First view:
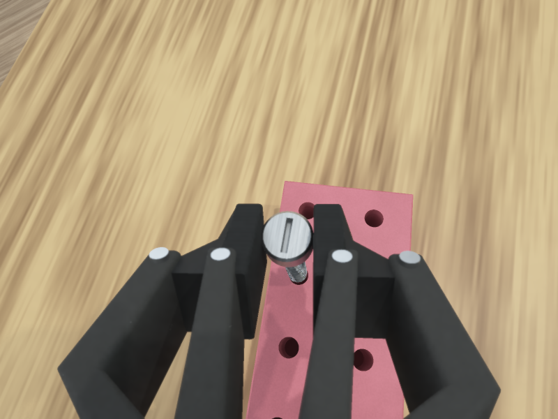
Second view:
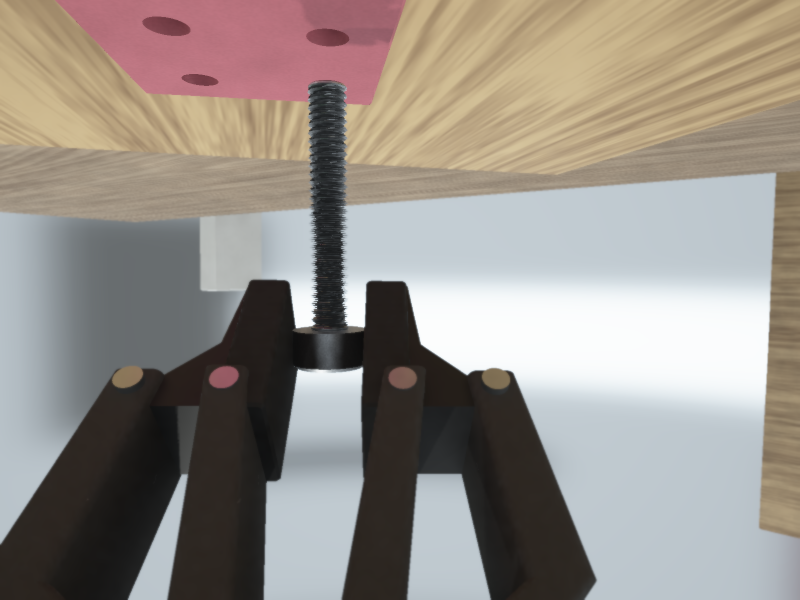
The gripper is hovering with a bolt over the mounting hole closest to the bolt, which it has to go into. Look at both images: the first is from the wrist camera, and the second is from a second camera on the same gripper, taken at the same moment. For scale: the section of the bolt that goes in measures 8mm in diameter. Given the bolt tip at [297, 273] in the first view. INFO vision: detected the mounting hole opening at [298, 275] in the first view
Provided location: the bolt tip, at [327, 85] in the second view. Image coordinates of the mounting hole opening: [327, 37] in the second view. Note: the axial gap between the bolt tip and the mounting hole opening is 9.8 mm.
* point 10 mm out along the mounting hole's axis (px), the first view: [297, 270]
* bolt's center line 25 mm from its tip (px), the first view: [294, 260]
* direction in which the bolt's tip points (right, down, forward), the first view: [0.10, 0.35, 0.93]
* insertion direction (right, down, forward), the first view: [0.09, 0.34, 0.94]
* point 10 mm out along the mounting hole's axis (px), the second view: [327, 88]
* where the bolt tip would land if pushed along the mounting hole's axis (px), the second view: [327, 35]
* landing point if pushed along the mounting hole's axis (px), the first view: [298, 277]

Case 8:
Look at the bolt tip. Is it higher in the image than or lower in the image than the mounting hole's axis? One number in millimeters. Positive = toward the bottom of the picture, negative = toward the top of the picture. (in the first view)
1.0

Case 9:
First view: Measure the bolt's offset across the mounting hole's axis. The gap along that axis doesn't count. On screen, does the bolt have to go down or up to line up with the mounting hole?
Up
